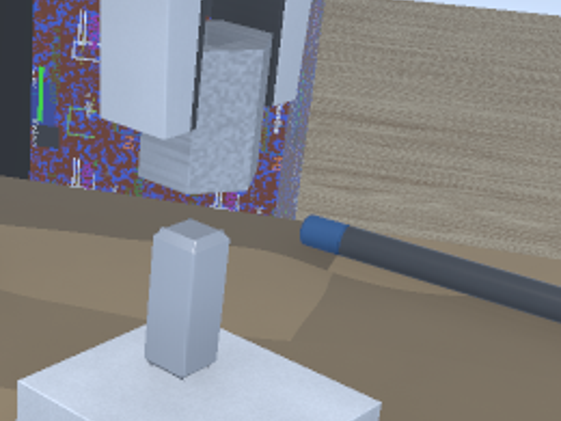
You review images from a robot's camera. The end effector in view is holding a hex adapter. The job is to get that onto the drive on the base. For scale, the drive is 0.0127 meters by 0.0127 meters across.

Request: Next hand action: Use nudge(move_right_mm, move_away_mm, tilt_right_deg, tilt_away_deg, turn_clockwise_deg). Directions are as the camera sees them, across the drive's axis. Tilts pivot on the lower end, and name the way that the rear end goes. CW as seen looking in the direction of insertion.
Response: nudge(-0.1, -0.2, 0, 0, 0)
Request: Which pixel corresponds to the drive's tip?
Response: (192, 229)
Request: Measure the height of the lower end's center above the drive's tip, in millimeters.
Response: 13.1
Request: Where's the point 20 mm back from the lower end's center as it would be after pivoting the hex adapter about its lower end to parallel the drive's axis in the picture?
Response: (206, 83)
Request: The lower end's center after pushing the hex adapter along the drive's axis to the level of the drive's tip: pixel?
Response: (192, 229)
